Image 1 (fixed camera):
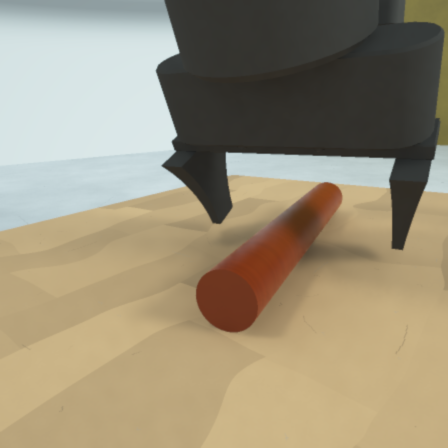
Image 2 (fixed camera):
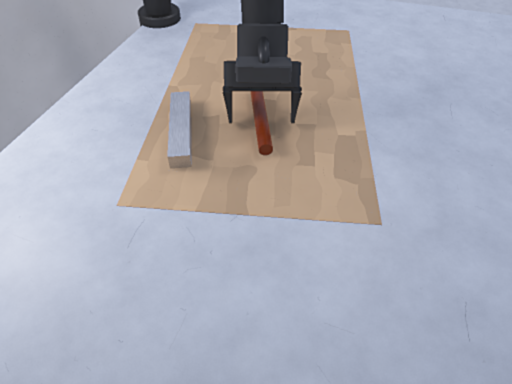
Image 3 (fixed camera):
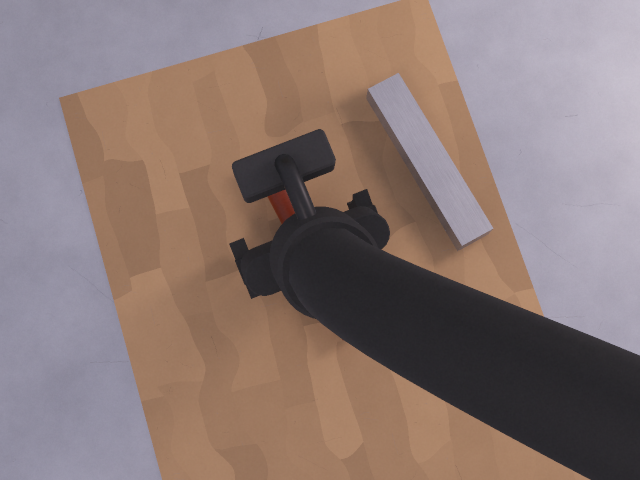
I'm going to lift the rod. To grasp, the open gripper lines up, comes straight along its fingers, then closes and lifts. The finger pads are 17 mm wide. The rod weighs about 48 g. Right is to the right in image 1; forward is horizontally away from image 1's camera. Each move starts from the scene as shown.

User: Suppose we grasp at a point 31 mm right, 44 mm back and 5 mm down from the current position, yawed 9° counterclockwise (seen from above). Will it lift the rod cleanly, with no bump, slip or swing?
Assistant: No.

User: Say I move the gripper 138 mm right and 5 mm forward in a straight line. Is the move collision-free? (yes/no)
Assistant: no

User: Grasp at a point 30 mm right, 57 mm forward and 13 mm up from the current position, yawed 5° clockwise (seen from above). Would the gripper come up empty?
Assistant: Yes.

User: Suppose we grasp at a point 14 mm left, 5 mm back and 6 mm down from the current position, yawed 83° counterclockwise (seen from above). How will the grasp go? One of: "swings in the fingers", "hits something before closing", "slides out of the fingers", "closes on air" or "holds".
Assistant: hits something before closing

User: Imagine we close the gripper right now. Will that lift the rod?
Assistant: Yes

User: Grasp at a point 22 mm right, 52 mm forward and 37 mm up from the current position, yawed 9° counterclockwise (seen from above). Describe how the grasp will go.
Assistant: The fingers miss it, and close on air.

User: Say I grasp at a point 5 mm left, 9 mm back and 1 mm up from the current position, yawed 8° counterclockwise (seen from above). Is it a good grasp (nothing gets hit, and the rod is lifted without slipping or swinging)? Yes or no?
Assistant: Yes

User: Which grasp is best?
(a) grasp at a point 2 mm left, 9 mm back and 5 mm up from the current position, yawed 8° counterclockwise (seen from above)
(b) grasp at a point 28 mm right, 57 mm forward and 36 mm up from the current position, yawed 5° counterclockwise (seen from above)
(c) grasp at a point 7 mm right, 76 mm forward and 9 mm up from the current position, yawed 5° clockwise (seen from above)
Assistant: (a)

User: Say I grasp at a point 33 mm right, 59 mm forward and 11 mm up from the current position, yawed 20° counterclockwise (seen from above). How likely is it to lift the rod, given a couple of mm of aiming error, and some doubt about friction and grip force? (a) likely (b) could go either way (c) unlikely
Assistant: b

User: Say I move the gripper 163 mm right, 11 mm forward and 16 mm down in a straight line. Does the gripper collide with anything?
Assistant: Yes.

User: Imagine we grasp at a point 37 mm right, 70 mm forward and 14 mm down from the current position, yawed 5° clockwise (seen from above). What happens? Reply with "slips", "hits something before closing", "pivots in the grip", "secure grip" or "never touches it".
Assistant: hits something before closing

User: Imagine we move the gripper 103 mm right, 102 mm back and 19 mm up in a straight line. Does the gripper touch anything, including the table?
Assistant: Yes.
